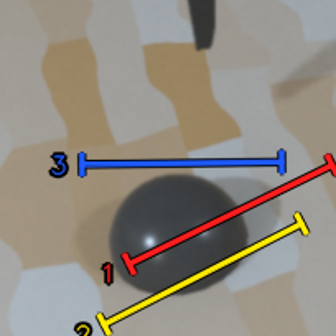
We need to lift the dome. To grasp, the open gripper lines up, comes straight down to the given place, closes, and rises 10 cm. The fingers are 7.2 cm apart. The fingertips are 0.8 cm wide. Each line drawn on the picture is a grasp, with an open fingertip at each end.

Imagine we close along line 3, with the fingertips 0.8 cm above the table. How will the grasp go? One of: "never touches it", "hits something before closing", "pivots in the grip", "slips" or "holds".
never touches it
